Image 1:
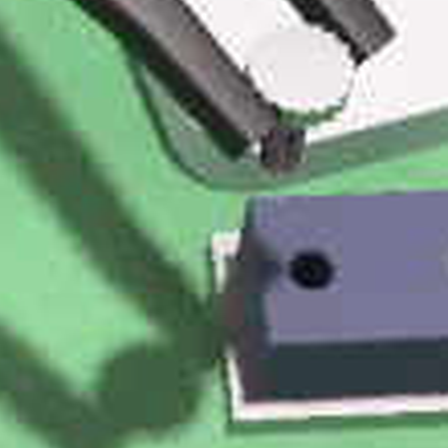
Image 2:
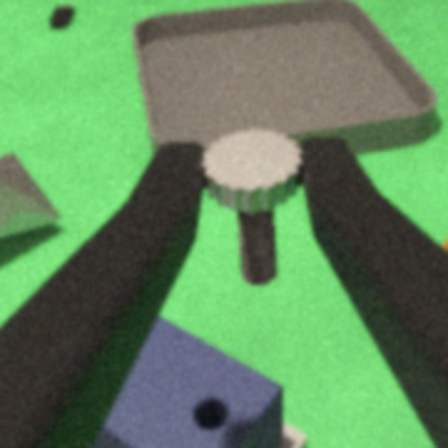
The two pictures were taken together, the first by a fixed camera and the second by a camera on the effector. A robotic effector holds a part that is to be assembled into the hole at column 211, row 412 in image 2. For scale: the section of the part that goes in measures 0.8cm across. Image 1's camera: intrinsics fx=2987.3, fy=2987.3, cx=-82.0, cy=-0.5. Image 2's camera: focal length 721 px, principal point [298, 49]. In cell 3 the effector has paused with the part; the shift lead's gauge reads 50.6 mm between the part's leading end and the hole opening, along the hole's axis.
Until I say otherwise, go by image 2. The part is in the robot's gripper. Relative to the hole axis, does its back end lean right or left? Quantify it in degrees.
left, 2 deg

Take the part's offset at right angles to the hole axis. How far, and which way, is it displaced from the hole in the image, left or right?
13 mm right

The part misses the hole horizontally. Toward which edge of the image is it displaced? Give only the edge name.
right

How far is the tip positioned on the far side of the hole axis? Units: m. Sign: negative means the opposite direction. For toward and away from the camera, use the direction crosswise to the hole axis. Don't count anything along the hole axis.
-0.006
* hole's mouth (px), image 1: [311, 269]
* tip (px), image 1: [278, 158]
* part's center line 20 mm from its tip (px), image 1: [293, 98]
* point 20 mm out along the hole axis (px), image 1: [324, 219]
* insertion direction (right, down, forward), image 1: [-0.02, 0.56, 0.83]
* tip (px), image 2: [259, 273]
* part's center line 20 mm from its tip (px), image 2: [254, 199]
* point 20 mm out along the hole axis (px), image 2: [207, 357]
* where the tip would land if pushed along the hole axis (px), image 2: [263, 427]
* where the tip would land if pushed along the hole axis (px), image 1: [248, 288]
